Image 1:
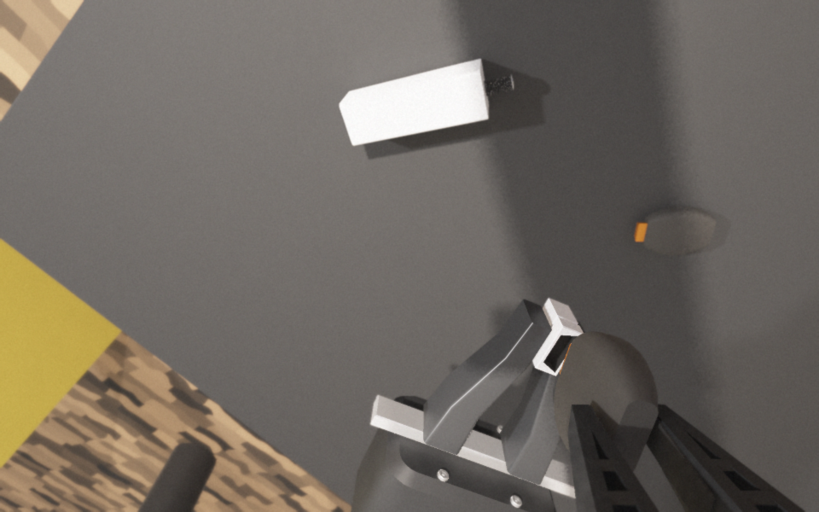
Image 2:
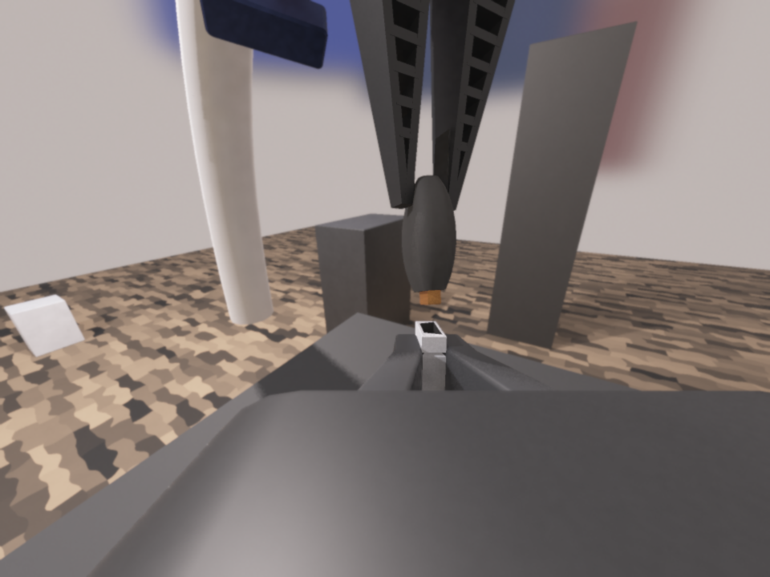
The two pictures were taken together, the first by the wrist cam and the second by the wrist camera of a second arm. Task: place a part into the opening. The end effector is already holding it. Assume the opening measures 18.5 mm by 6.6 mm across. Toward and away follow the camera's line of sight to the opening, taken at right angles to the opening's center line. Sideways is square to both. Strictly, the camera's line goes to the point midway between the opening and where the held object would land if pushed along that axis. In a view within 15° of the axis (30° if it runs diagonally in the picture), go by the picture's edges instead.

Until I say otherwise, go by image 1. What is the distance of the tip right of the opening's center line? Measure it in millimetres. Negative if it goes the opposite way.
2.5
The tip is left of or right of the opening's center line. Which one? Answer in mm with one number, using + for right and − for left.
2.5
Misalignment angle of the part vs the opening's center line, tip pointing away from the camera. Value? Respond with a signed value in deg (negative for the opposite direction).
9
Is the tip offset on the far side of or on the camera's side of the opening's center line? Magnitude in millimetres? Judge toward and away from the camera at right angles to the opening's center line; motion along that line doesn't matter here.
1.8 mm to the camera's side
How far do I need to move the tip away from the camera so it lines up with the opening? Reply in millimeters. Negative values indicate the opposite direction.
1.8
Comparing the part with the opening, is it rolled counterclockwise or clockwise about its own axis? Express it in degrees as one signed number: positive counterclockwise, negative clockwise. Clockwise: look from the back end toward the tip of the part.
8
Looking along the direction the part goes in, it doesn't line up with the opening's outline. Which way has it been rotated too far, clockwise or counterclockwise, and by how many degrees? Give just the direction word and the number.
counterclockwise 8
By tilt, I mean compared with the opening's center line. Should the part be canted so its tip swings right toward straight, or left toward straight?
Right
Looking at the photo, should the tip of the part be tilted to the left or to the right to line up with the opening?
To the right.
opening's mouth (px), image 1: (559, 351)
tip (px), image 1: (570, 359)
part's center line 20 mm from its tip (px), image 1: (590, 385)
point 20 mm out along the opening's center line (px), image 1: (574, 385)
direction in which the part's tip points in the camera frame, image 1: [0.03, -0.20, 0.98]
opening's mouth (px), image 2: (429, 327)
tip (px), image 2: (429, 304)
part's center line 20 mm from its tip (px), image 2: (426, 256)
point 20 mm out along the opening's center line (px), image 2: (430, 278)
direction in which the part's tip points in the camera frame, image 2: [0.05, 1.00, -0.04]
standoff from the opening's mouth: 9.0 mm
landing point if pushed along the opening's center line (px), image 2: (428, 325)
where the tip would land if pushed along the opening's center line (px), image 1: (564, 345)
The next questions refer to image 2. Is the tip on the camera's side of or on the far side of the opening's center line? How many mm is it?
3.1 mm to the far side
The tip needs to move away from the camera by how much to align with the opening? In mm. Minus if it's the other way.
-3.1
